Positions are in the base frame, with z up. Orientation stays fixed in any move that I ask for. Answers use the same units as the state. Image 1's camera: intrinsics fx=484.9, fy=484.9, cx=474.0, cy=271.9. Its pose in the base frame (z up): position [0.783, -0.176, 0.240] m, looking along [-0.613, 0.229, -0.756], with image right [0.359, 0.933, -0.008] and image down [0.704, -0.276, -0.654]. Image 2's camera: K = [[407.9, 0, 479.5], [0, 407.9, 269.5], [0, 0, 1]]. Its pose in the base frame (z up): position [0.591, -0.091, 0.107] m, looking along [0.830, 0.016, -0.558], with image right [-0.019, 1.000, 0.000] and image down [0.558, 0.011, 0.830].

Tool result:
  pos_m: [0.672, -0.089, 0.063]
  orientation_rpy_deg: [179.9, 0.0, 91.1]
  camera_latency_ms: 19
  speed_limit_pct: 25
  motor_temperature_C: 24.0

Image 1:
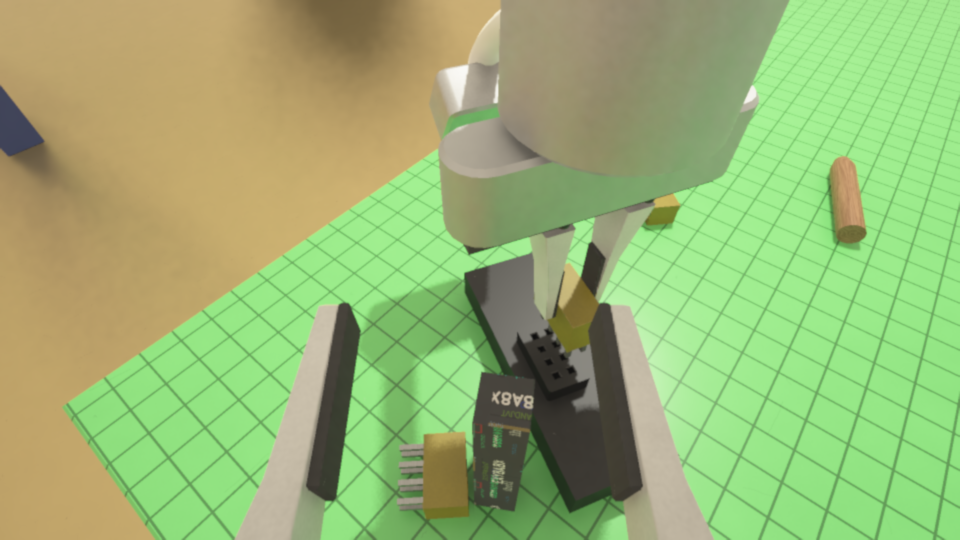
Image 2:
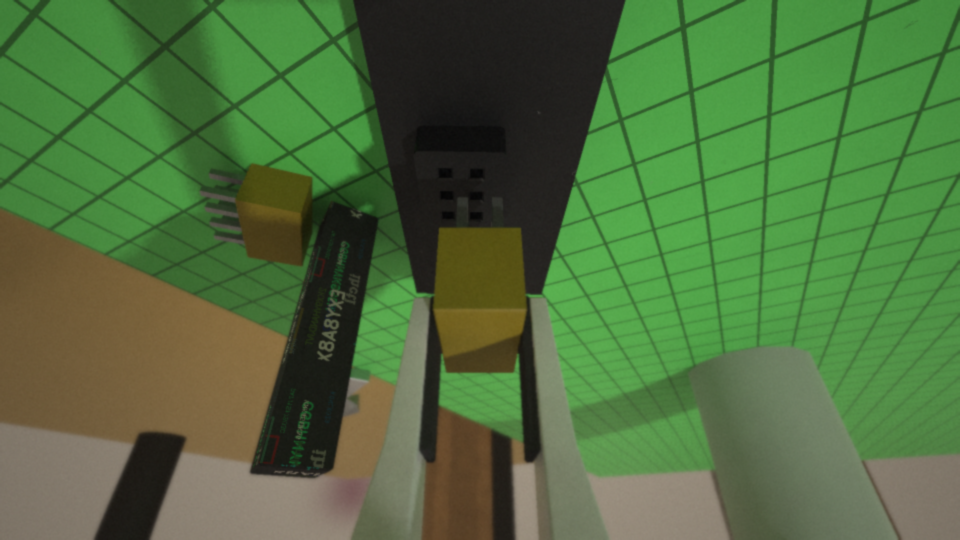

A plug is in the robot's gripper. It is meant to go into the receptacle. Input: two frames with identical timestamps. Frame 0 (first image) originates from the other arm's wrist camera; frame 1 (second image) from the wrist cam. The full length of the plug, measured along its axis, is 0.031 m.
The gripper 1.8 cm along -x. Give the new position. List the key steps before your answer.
Now at [0.672, -0.089, 0.063]
Move by [-0.018, 0.000, 0.000]
x: 0.672 - 0.018 = 0.654
y: -0.089 + 0.000 = -0.089
z: 0.063 + 0.000 = 0.063
Answer: [0.654, -0.089, 0.063]
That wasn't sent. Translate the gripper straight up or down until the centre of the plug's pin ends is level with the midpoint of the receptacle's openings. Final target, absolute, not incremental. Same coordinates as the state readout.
[0.672, -0.089, 0.052]
